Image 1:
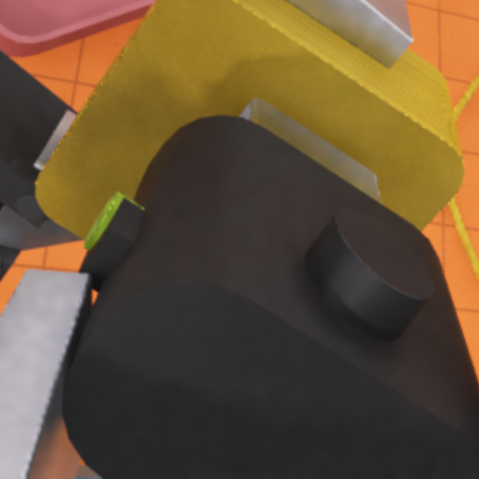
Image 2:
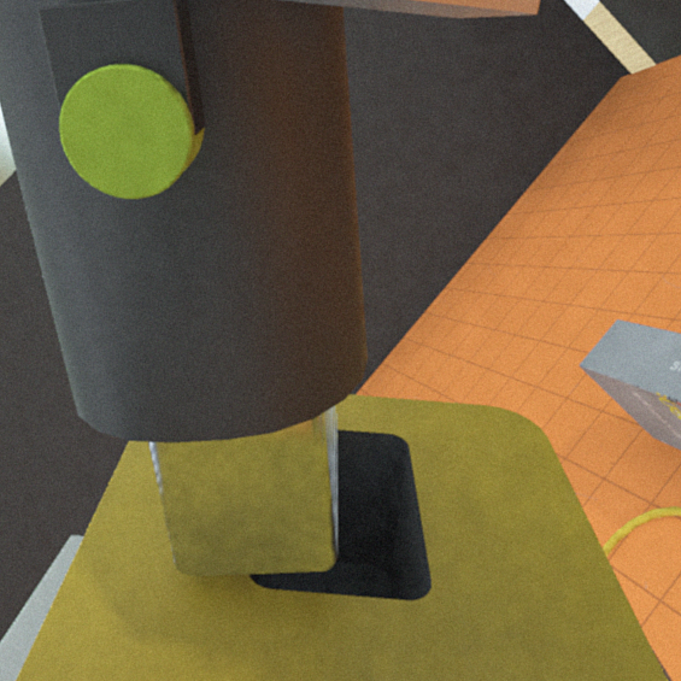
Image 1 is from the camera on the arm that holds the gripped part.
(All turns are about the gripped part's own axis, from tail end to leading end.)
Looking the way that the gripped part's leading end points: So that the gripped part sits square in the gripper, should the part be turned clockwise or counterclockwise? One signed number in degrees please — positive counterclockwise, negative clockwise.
30

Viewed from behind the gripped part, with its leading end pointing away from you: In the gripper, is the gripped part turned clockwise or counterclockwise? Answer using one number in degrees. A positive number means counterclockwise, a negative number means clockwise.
-30

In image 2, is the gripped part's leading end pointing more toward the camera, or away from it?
Away
